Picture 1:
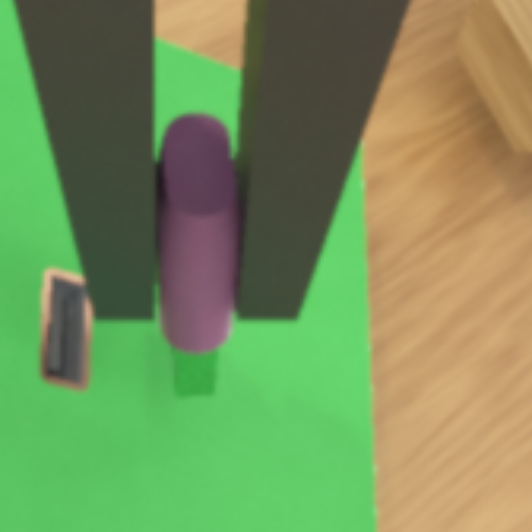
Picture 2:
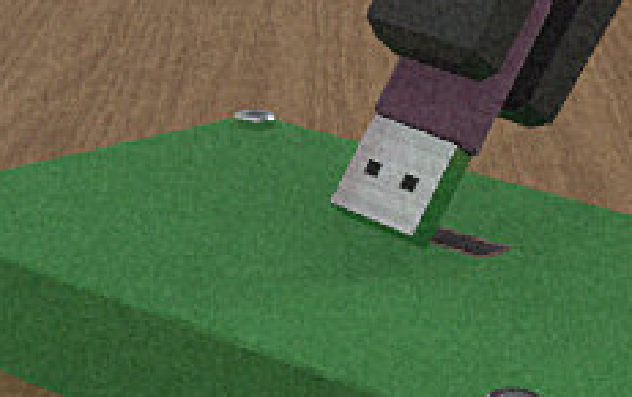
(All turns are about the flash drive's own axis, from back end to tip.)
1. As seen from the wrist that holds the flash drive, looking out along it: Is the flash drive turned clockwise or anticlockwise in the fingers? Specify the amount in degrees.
anticlockwise, 4.0 degrees
